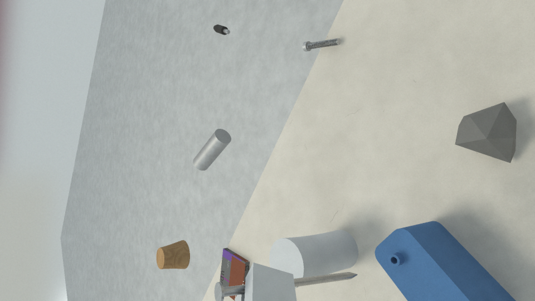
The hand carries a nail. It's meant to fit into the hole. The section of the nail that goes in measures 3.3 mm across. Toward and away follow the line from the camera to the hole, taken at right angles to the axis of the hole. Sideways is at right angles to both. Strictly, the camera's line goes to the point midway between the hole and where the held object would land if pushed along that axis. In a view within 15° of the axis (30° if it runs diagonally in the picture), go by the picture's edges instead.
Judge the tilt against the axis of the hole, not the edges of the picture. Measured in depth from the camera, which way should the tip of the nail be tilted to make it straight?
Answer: Away from the camera
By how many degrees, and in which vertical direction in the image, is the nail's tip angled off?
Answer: 8° down
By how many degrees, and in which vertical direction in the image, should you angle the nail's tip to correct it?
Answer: 8° up
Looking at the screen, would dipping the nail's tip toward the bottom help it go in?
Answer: No
